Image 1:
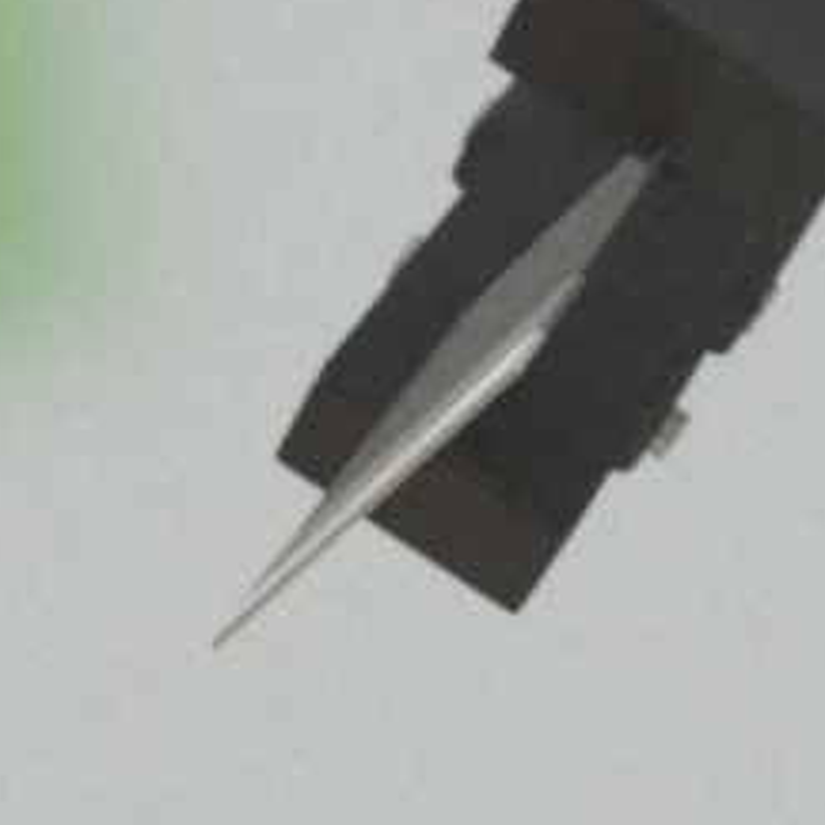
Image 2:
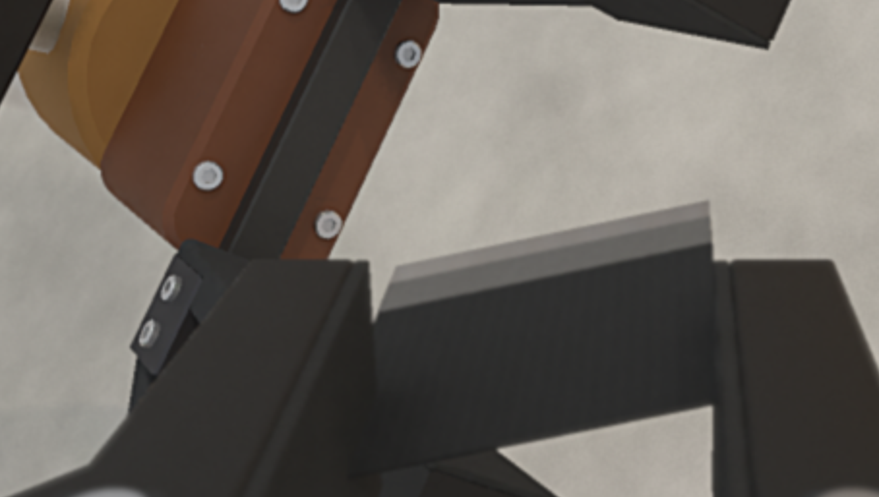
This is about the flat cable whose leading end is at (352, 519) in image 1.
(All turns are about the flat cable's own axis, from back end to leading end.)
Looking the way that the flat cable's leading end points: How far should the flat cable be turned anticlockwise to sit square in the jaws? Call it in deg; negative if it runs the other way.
-13

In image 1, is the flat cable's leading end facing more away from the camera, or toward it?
Toward

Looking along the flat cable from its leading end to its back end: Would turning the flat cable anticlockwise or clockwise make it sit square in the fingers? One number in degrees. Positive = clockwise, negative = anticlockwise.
-13

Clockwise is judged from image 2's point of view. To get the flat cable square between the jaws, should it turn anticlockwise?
No

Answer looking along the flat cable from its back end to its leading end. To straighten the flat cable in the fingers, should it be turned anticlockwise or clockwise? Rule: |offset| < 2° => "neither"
Clockwise
